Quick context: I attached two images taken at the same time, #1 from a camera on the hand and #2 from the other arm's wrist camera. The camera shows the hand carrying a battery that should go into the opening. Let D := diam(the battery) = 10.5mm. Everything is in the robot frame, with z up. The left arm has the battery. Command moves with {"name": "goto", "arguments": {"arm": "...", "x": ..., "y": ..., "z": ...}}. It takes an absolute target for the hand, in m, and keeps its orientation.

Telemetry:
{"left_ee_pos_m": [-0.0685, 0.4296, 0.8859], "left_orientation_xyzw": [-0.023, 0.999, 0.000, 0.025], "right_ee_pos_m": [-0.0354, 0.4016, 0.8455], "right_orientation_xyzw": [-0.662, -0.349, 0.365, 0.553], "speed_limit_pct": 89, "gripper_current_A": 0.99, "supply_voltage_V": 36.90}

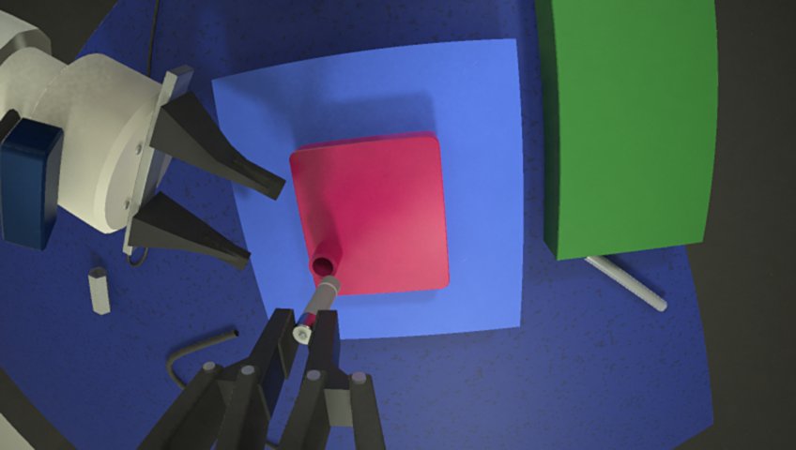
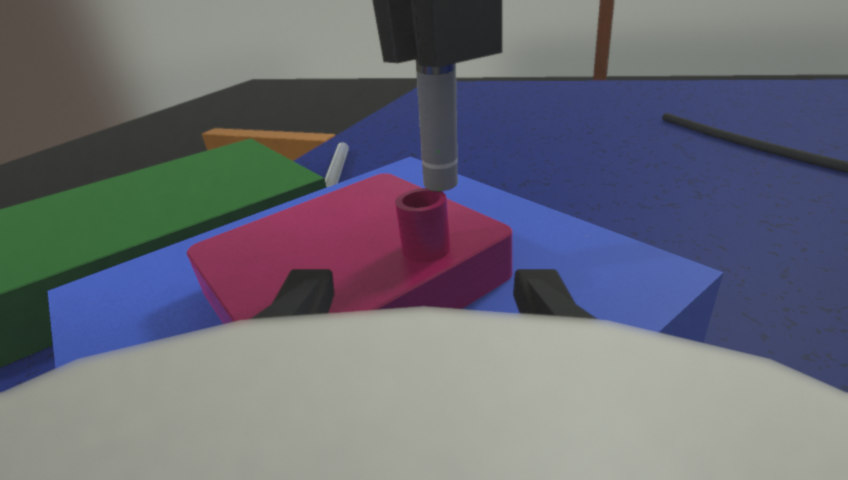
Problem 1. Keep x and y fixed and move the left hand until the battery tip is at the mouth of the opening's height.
{"name": "goto", "arguments": {"arm": "left", "x": -0.0685, "y": 0.4296, "z": 0.8854}}

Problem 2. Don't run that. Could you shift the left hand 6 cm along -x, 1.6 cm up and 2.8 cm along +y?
{"name": "goto", "arguments": {"arm": "left", "x": -0.1285, "y": 0.4576, "z": 0.9019}}
